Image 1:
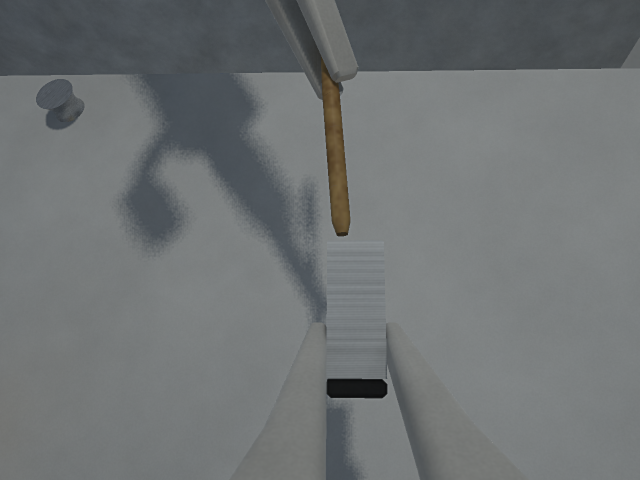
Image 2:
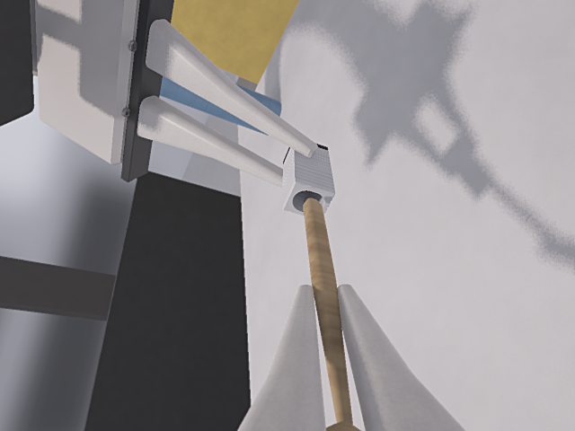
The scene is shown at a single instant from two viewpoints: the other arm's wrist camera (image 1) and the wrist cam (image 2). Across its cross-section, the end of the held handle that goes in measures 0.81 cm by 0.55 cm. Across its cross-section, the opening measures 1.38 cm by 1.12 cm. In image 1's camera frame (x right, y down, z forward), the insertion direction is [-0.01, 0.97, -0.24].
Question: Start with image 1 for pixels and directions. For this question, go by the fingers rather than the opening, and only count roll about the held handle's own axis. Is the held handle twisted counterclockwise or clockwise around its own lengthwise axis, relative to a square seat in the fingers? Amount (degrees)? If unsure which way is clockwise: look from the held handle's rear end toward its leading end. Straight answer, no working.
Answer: Clockwise, 24 deg
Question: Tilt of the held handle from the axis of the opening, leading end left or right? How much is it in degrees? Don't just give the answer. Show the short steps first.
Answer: Leading end at [342, 234]
30 mm back along its center line: [334, 140]
If it were straight, that would be at [342, 140]
The difference has a component of 7.3 px left
At about 3.24 px/mm, that's 7.3 / 3.24 = 2.3 mm
Its rear end leans asin(2.3 / 30) = 4° that way, so its leading end points right
Final answer: Right, 4 deg
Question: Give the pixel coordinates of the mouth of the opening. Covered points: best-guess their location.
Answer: [354, 247]
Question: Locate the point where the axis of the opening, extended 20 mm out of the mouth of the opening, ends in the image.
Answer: [353, 183]
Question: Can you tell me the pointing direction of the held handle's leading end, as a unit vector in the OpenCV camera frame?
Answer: [0.07, 0.97, -0.24]
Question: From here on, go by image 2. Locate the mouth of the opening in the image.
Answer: [308, 202]
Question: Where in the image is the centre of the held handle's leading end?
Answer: [312, 201]
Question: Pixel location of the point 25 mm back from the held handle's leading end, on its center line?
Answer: [317, 239]
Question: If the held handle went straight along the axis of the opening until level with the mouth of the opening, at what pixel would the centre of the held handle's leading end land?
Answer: [311, 196]
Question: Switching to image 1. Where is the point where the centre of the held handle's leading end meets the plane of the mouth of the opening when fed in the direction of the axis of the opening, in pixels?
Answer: [342, 247]
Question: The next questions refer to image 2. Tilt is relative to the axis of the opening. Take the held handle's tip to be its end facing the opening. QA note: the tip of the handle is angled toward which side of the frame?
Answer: Left
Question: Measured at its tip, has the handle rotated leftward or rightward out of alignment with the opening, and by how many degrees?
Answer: Leftward, 2°
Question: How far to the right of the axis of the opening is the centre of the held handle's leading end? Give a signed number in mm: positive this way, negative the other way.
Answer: 1.4
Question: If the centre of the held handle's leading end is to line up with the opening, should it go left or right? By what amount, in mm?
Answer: Left, 1.4 mm
